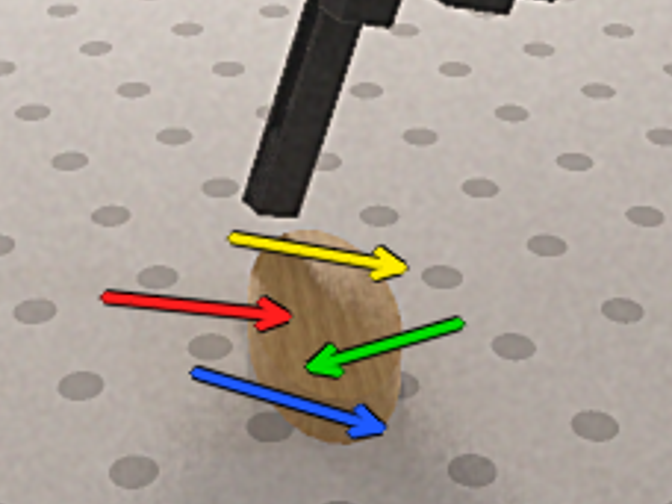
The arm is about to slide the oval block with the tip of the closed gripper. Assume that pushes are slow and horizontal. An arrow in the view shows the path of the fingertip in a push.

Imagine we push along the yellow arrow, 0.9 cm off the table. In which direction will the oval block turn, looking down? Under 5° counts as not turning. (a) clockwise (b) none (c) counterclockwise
a
